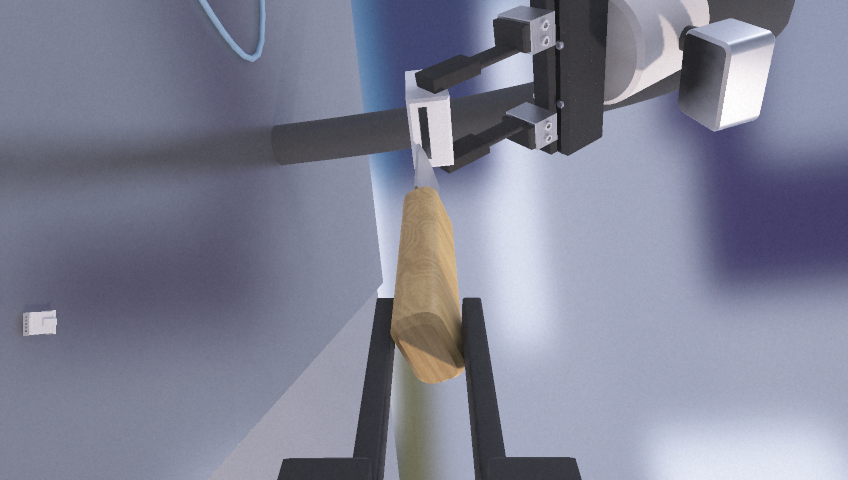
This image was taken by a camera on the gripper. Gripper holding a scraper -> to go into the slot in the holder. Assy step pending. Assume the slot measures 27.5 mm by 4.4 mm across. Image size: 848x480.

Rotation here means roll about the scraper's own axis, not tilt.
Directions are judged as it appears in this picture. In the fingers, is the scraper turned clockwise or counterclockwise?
Counterclockwise

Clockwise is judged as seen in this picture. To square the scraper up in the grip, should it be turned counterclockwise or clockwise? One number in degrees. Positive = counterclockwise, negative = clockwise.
-23.4

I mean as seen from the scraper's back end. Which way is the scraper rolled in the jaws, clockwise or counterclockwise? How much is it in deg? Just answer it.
23.4 degrees counterclockwise
